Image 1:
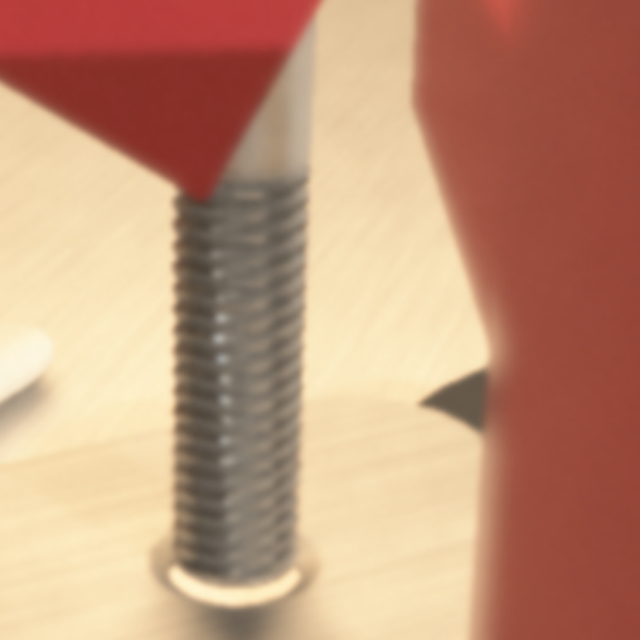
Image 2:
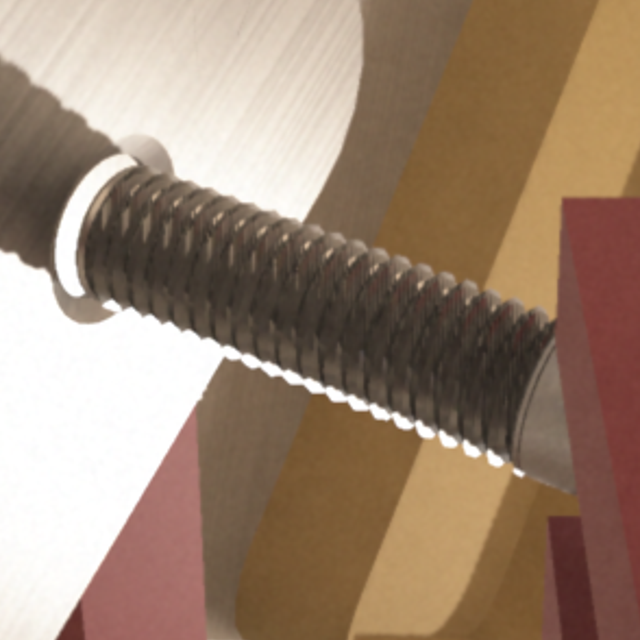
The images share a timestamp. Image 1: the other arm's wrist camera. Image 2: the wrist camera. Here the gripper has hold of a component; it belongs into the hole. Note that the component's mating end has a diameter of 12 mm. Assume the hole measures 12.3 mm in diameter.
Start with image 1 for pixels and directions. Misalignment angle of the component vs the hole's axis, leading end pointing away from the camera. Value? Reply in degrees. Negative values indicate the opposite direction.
0

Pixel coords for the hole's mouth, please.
(235, 560)

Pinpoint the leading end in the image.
(234, 559)

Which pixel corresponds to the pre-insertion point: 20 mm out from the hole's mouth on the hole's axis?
(238, 363)

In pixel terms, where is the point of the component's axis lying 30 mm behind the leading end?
(239, 253)

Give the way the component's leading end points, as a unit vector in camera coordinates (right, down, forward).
[-0.02, 0.89, 0.46]

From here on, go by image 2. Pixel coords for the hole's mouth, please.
(116, 230)

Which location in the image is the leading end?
(117, 232)

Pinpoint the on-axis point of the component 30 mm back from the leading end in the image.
(445, 357)

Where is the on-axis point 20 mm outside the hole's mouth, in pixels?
(327, 311)

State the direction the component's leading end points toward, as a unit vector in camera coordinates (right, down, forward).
[-0.87, -0.31, 0.37]

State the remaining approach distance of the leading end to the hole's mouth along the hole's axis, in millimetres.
0.2 mm

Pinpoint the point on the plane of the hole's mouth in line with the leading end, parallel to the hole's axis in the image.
(116, 231)

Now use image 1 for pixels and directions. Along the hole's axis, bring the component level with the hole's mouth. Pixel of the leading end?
(234, 560)

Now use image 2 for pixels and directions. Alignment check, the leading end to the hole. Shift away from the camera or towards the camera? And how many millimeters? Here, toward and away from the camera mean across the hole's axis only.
Towards, 0.1 mm
